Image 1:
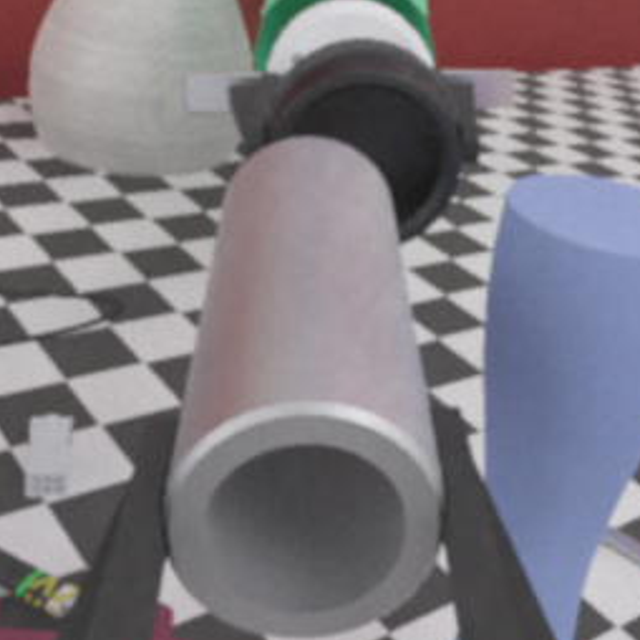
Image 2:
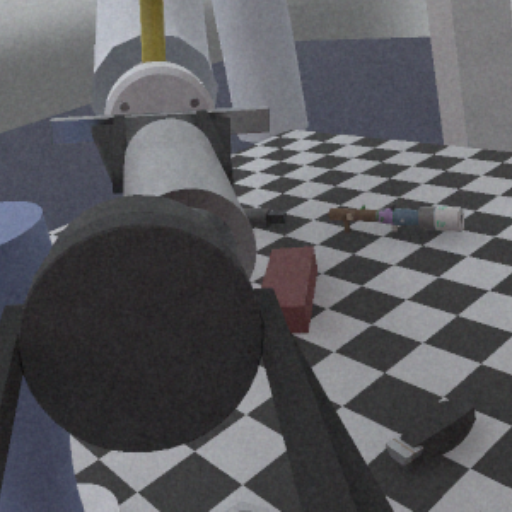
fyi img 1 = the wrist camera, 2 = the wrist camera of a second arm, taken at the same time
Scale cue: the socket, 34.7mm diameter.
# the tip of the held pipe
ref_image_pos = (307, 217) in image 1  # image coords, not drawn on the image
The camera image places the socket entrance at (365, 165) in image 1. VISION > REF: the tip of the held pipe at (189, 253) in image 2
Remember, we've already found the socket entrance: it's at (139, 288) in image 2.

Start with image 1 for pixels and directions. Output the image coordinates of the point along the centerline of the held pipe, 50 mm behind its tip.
(306, 346)
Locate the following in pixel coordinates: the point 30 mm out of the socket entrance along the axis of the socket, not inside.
(373, 220)
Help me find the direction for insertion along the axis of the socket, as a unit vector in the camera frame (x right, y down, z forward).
[-0.07, -0.31, 0.95]
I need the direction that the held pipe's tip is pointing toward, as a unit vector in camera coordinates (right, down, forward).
[-0.07, -0.31, 0.95]
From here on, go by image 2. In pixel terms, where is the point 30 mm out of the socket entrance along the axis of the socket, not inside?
(138, 240)
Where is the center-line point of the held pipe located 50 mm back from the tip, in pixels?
(176, 195)
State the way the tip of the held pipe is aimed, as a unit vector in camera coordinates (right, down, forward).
[0.06, 0.17, -0.98]
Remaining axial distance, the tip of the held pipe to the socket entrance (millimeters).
23 mm
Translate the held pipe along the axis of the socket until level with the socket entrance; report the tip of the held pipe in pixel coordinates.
(198, 293)
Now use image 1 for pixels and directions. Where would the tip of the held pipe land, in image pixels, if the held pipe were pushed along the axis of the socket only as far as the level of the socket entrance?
(308, 174)
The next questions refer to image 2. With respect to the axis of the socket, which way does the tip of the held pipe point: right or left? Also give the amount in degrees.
0°
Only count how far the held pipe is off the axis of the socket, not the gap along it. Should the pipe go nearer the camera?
Yes
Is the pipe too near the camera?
No
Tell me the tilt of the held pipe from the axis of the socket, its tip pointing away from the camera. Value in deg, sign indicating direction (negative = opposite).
0
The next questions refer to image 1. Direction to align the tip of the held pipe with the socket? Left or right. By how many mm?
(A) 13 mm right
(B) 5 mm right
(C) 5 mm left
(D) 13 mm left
A
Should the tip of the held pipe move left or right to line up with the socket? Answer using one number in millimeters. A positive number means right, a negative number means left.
13
